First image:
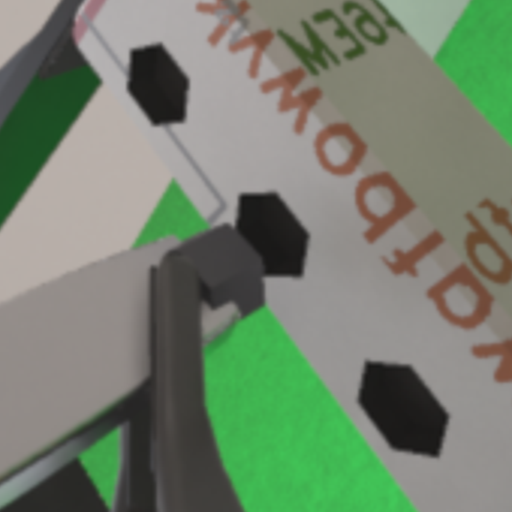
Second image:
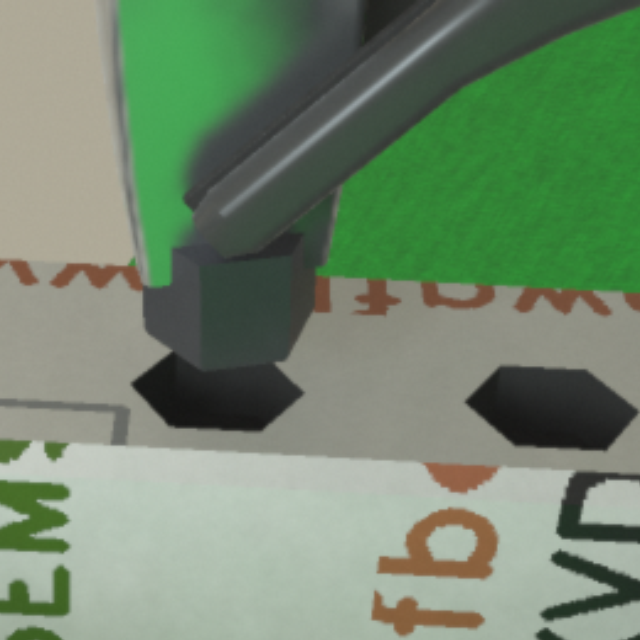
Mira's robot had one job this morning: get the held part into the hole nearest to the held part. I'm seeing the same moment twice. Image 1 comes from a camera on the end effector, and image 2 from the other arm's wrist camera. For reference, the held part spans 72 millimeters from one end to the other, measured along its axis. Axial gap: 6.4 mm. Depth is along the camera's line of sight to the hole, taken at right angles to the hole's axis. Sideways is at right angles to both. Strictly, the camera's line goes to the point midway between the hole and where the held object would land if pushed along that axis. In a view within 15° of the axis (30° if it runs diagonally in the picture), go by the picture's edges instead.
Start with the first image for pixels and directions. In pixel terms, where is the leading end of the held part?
(234, 266)

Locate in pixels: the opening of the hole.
(270, 234)

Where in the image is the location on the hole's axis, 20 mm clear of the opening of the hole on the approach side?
(161, 302)

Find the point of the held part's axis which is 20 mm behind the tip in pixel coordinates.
(105, 338)

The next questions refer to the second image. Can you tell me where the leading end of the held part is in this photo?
(229, 324)

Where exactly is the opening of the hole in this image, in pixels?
(217, 388)

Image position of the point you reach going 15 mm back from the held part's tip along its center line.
(229, 132)

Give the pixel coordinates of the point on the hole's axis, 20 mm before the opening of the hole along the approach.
(232, 130)

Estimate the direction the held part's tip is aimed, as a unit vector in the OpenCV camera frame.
[0.02, 0.72, 0.69]

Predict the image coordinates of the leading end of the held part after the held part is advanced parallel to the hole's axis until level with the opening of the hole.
(224, 402)

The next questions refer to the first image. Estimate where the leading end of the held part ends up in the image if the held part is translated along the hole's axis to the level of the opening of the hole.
(266, 245)

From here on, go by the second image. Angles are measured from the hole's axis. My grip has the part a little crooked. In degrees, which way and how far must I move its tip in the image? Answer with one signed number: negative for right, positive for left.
3°

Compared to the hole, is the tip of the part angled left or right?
Right.

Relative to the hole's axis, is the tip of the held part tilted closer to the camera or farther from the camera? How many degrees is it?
6° farther

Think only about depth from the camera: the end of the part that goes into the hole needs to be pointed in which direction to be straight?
Toward the camera

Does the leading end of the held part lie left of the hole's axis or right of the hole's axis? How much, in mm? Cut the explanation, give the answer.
0.6 mm right

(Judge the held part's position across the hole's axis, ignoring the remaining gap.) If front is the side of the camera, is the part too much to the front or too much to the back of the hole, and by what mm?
Too much to the front, 1.8 mm.

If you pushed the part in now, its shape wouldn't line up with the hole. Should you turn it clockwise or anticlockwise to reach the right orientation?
Turn it clockwise.

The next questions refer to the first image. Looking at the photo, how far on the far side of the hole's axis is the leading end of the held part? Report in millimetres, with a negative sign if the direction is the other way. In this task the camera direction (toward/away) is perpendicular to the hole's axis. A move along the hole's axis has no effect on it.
1.7
